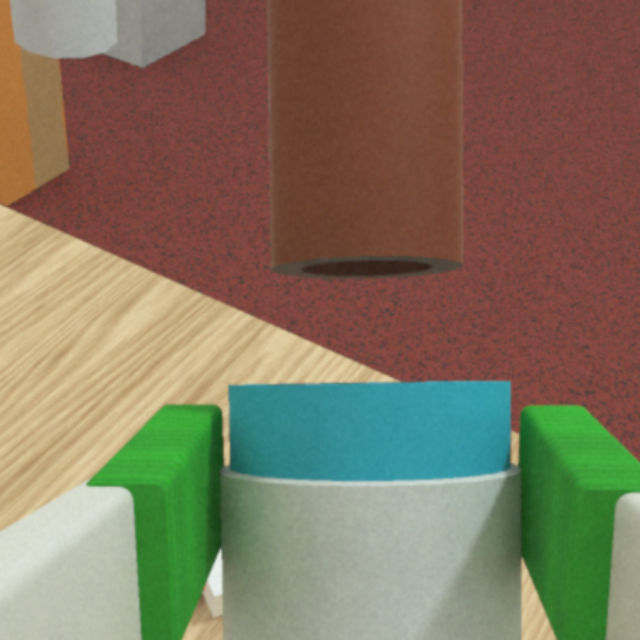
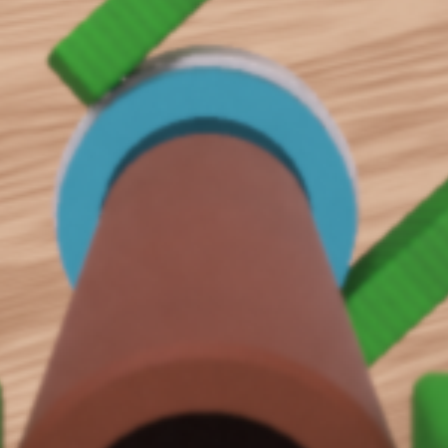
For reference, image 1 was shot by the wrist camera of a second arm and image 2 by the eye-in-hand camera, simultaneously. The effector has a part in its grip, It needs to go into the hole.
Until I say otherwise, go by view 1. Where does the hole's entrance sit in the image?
(367, 382)

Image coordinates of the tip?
(366, 268)

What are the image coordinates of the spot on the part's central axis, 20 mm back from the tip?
(365, 137)

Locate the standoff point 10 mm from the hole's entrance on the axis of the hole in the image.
(366, 318)

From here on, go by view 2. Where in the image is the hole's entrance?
(205, 223)

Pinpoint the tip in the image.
(205, 243)

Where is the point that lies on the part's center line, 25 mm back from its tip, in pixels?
(205, 275)

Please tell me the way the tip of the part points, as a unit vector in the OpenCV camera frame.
[0.10, -0.25, 0.96]

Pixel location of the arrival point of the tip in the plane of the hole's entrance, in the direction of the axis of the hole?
(205, 223)

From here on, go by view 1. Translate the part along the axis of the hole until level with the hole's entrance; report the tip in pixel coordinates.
(367, 382)

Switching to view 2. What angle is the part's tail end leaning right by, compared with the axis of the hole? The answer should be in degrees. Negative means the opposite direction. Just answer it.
0.0
